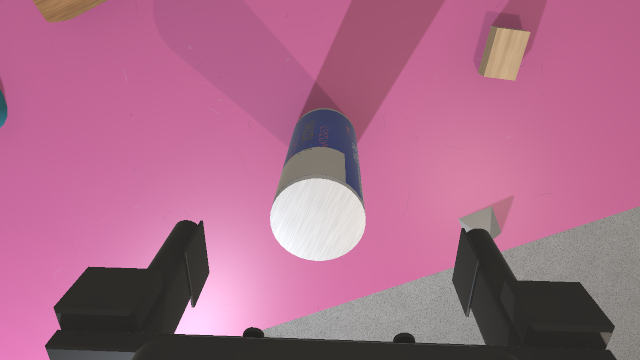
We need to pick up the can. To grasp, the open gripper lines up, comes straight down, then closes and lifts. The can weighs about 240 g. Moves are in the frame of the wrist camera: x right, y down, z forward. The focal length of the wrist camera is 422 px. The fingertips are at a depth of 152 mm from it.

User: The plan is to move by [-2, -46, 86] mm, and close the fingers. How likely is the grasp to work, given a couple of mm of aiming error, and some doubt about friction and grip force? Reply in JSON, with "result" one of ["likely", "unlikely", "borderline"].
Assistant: {"result": "unlikely"}

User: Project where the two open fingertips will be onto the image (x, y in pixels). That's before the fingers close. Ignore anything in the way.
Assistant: [243, 142] and [403, 146]
